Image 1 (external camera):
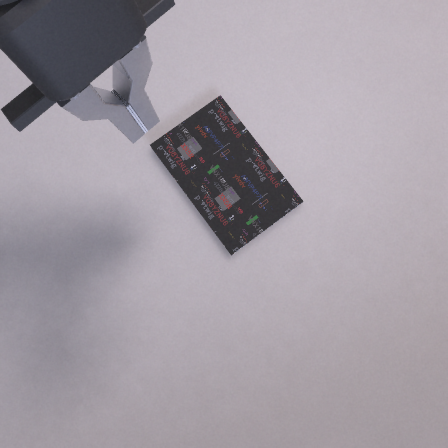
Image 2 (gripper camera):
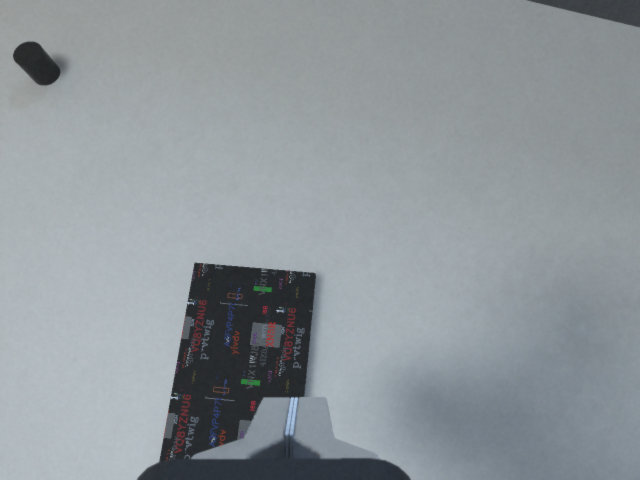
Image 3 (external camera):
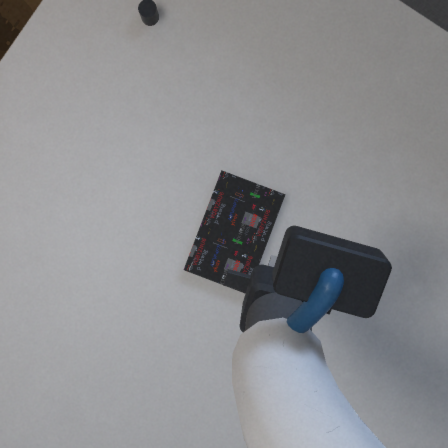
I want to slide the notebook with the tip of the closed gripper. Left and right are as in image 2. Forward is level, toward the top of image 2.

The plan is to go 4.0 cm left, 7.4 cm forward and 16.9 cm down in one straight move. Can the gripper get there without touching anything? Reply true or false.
false
